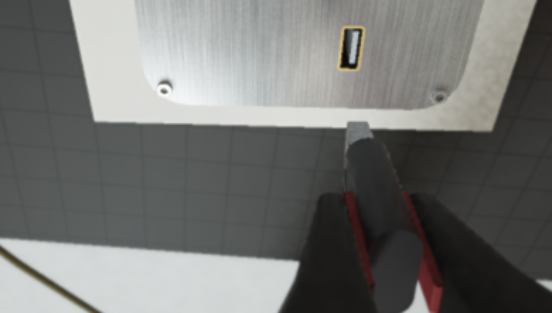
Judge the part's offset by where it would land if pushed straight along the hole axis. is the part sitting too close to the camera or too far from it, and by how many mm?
too far from the camera, 2 mm
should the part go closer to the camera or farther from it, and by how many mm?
closer to the camera, 2 mm
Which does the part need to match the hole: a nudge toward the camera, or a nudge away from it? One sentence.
It needs a nudge toward the camera.
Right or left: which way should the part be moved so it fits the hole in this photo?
right
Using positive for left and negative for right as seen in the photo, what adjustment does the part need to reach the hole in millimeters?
-4 mm
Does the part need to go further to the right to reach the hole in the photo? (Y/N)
Y
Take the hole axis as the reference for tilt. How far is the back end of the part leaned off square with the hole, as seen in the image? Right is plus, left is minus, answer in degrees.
3°
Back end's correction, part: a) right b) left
b
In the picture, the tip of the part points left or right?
left
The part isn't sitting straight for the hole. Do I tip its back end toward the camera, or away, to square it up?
Away
